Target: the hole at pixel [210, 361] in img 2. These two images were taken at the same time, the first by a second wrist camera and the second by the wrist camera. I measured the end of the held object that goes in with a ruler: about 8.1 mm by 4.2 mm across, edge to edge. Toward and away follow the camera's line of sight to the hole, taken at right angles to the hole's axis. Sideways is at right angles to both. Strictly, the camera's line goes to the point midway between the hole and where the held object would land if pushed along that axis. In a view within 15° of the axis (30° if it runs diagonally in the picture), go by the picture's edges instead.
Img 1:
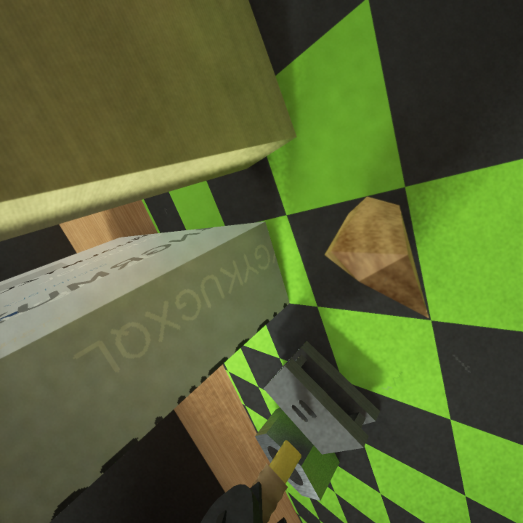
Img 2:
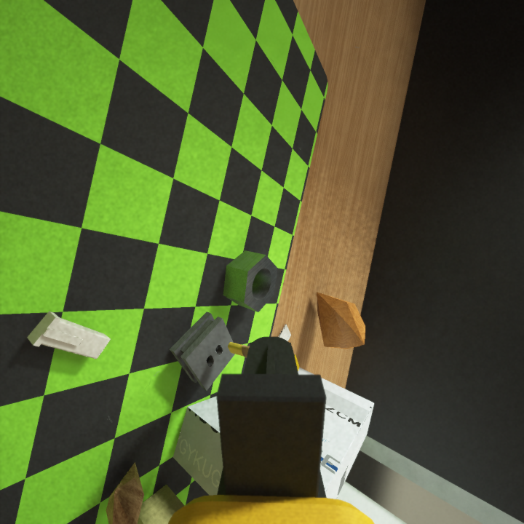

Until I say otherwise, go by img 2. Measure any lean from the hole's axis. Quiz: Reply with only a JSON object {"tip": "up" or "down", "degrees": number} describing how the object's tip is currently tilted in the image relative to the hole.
{"tip": "down", "degrees": 9}
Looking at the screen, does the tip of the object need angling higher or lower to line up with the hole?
Higher
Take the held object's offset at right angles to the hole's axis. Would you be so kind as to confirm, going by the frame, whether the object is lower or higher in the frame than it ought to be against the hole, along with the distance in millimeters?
Higher, 13.1 mm
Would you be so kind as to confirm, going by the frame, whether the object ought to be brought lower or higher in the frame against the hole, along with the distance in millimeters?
Lower, 13.1 mm
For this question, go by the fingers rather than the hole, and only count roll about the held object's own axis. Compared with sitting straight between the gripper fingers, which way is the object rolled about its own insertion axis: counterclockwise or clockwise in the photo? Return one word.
counterclockwise
